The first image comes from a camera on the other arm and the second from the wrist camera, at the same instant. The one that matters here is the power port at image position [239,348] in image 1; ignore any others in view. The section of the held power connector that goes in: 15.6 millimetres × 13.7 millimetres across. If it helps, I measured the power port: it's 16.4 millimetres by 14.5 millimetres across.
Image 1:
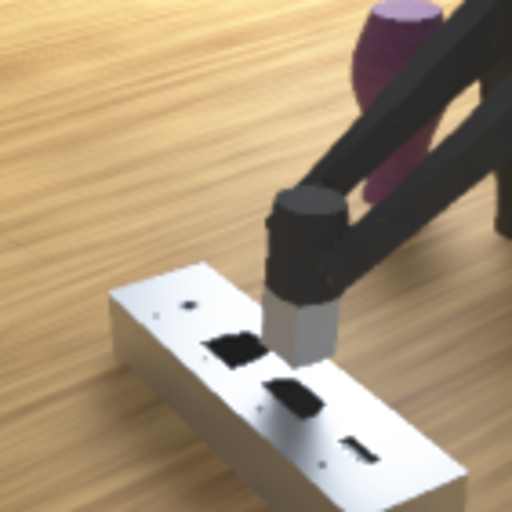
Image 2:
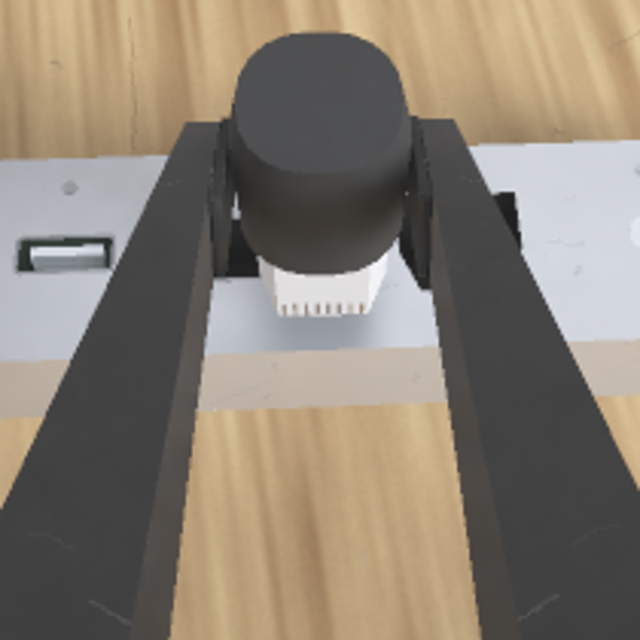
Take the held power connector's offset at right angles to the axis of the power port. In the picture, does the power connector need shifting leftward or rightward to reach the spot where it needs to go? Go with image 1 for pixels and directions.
It needs shifting leftward.

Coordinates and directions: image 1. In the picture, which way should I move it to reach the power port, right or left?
left

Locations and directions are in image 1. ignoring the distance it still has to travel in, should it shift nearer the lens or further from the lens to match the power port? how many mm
further from the lens, 12.4 mm

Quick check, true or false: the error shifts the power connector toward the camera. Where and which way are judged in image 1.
True

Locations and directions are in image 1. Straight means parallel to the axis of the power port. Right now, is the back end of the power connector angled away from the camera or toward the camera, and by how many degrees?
Away from the camera, 2.1 degrees

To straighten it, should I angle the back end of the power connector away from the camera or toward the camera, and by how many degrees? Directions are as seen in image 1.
Toward the camera, 2.1 degrees

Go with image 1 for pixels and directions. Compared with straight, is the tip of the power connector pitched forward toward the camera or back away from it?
The tip is pitched forward toward the camera.

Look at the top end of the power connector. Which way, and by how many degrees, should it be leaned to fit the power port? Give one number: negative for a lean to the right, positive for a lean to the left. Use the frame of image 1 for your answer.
+4.2°
